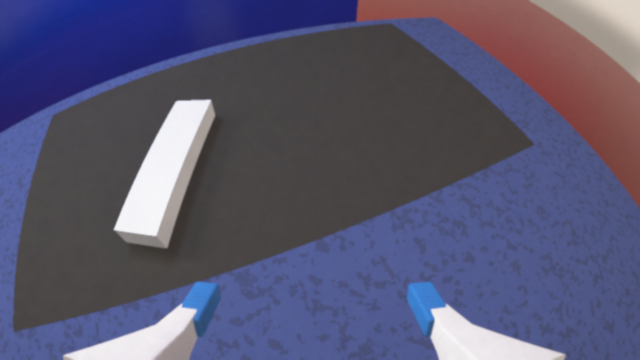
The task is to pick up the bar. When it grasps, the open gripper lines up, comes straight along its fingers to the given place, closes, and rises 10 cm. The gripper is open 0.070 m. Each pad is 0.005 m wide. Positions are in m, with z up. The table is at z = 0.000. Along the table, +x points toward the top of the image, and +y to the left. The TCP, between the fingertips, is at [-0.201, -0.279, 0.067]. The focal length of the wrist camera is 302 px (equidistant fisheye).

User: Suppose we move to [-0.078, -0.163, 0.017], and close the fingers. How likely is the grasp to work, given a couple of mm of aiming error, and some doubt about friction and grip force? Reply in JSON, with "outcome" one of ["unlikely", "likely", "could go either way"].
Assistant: {"outcome": "likely"}

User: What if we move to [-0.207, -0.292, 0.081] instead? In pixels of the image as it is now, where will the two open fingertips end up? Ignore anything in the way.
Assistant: [246, 298] and [457, 291]

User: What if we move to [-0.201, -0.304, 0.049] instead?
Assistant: [290, 307] and [449, 299]

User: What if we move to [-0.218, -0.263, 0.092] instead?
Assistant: [145, 311] and [385, 323]

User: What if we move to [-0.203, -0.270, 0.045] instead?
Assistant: [214, 306] and [373, 309]

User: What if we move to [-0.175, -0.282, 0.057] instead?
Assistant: [241, 242] and [400, 241]

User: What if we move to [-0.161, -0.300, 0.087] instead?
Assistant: [278, 174] and [454, 175]

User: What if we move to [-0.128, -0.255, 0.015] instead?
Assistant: [225, 204] and [333, 205]

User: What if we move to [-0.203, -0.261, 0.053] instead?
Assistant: [189, 301] and [355, 307]
